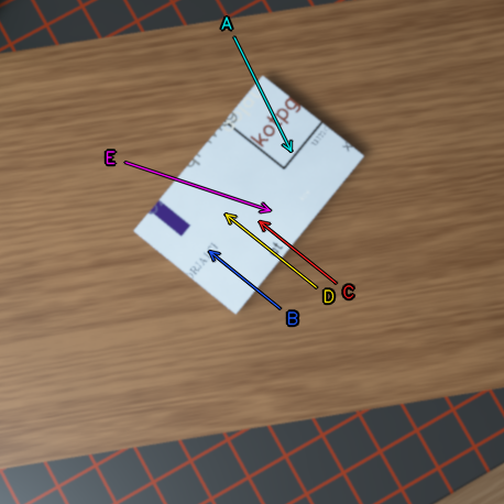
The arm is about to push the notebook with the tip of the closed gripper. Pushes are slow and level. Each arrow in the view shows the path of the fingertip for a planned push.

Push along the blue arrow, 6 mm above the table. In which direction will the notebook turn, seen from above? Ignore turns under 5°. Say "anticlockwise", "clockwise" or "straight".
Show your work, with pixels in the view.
The push goes from (279, 308) to (209, 251).
In the view, it goes mostly left.
The center of mass is at (249, 194).
The push's line passes below the center of mass.
Pushing left, below the center of mass, turns it clockwise.
Answer: clockwise
